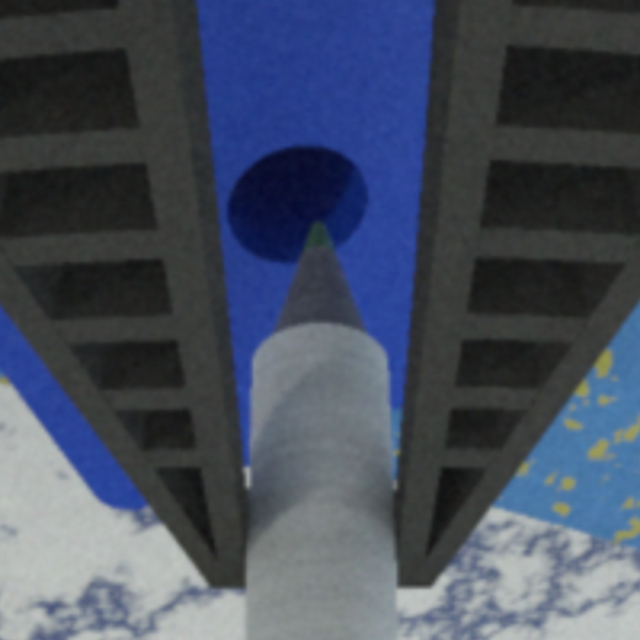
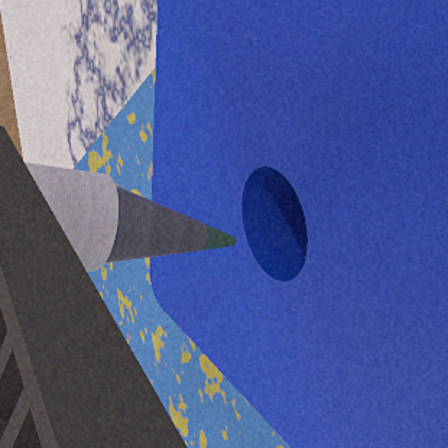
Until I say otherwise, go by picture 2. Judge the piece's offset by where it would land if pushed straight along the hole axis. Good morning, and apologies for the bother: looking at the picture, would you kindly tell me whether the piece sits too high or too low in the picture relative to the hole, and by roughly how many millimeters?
Too low, by 1.6 mm
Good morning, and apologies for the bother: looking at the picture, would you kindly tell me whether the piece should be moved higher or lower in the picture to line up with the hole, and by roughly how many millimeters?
Higher, by 1.6 mm
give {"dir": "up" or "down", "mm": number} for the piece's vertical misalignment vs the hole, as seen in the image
{"dir": "down", "mm": 1.6}
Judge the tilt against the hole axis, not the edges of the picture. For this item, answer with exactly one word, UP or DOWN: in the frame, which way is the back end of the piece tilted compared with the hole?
UP
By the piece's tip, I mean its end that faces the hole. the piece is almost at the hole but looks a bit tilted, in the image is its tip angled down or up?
its tip is angled down.
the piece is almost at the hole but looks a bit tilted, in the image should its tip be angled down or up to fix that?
its tip should be angled up.
